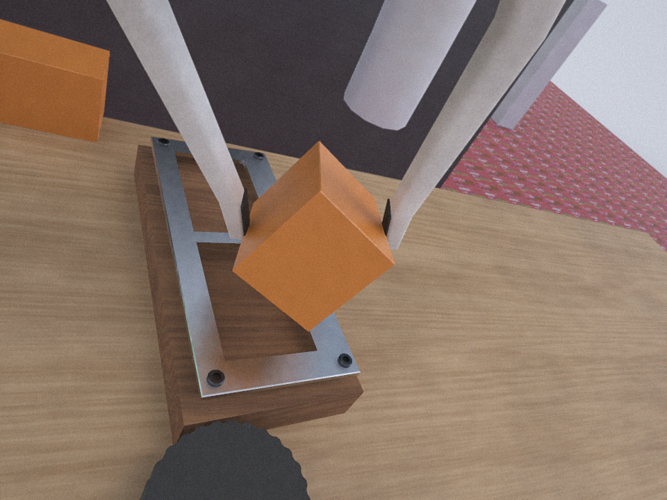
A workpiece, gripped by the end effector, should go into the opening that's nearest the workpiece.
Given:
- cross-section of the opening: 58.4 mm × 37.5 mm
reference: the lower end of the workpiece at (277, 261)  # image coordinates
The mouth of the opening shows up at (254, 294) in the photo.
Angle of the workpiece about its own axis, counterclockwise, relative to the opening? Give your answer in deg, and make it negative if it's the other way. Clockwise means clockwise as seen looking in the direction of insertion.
-29
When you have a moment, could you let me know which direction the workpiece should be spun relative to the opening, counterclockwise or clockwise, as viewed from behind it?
Counterclockwise
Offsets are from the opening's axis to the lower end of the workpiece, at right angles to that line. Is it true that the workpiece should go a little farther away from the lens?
No
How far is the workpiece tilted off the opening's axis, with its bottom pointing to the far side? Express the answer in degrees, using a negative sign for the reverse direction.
-16
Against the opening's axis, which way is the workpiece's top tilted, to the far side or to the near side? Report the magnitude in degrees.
far side, 16 degrees
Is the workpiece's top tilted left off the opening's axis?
no
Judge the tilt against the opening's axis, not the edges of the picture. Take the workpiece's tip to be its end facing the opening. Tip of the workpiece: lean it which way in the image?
Right
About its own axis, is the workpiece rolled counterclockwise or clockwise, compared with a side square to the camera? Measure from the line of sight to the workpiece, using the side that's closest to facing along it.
counterclockwise
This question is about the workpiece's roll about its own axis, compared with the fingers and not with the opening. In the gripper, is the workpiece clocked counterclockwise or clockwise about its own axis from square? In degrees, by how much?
counterclockwise, 2 degrees
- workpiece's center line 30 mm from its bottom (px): (334, 211)
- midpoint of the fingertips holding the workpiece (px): (314, 234)
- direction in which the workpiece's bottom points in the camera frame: [-0.73, 0.61, 0.31]
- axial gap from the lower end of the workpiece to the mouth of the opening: 21.0 mm
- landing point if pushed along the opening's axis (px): (261, 295)
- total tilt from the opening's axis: 26 degrees
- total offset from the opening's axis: 2.8 mm
